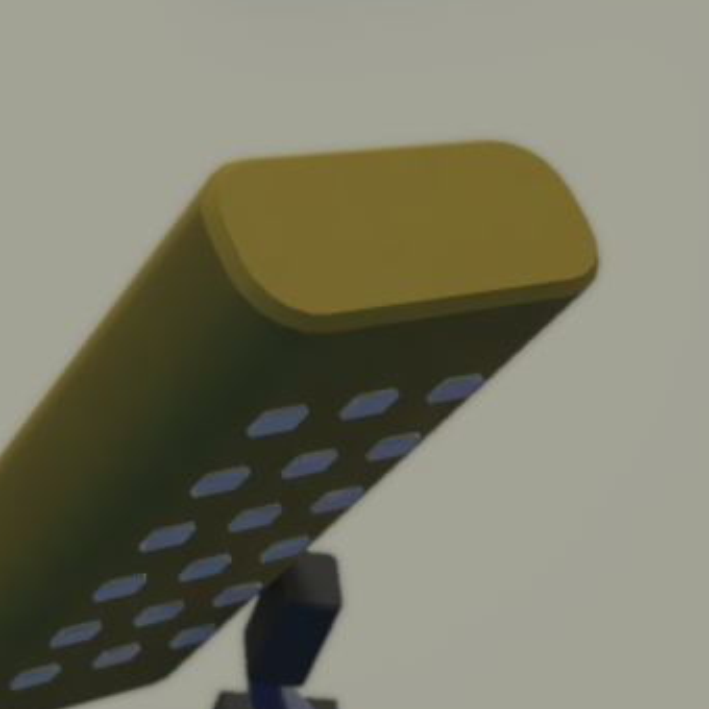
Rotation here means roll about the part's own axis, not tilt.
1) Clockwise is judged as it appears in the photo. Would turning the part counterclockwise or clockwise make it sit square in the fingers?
Clockwise
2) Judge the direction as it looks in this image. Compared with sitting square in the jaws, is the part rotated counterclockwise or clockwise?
Counterclockwise
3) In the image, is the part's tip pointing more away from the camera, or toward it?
Toward
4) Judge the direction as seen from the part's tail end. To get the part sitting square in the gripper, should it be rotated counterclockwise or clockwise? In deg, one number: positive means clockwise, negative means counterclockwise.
-24
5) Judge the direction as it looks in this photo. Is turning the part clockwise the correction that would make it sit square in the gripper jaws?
Yes
